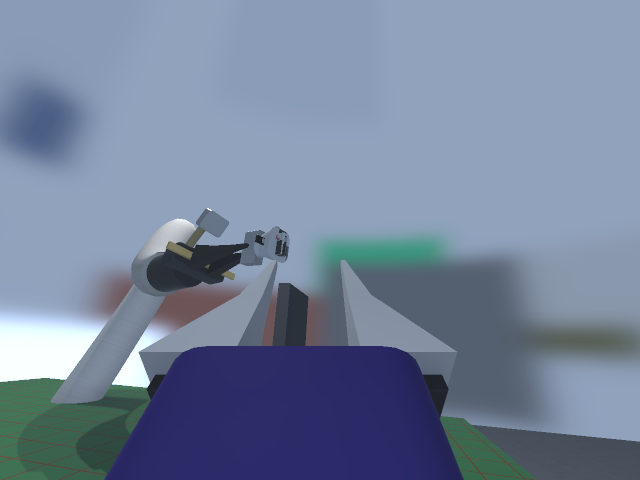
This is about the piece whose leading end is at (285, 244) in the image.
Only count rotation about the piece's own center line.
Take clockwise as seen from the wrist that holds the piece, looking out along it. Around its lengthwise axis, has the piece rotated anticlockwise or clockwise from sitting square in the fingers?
clockwise

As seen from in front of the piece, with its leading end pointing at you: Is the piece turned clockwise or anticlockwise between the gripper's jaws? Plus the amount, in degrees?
anticlockwise, 10°
